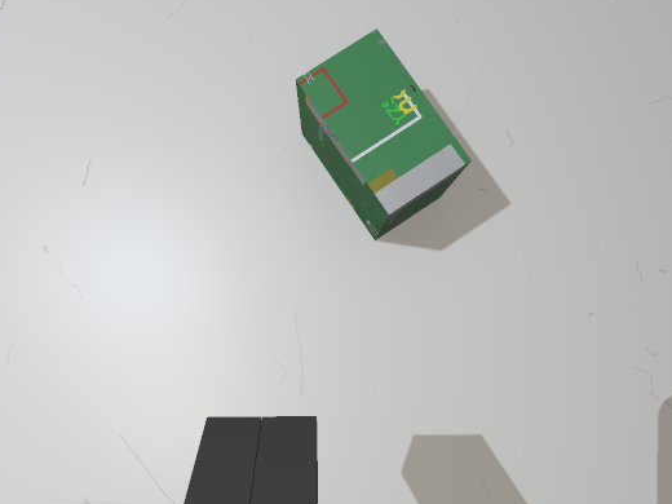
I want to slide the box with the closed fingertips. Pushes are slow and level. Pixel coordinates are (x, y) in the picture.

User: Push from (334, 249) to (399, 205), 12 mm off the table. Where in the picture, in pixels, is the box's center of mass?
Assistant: (375, 145)

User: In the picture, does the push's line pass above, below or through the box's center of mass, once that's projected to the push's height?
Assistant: Below it

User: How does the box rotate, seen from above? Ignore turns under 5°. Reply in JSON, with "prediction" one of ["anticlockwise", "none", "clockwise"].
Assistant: {"prediction": "anticlockwise"}
